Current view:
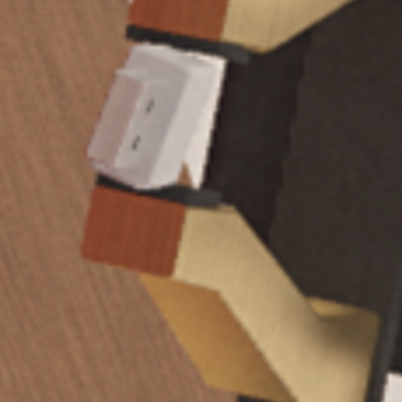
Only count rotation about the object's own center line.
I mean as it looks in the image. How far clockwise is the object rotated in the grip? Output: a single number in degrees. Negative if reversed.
10.8
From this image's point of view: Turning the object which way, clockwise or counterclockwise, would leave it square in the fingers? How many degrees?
10.8° counterclockwise
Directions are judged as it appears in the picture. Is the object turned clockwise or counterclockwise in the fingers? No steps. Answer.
Clockwise
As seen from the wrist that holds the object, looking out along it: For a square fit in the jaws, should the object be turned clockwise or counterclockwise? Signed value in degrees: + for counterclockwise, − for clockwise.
-10.8
